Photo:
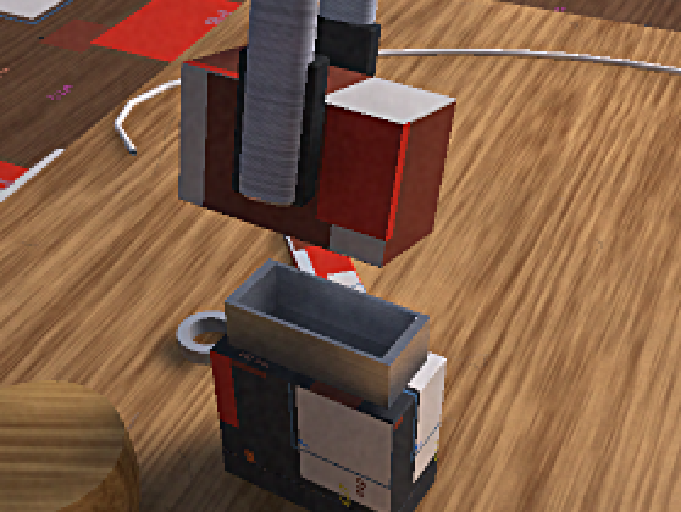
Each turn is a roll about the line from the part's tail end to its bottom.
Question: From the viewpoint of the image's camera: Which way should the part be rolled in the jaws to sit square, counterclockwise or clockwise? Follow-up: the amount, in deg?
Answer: 11 deg counterclockwise
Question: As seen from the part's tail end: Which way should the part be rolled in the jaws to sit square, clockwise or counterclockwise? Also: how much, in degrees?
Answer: 11 deg counterclockwise
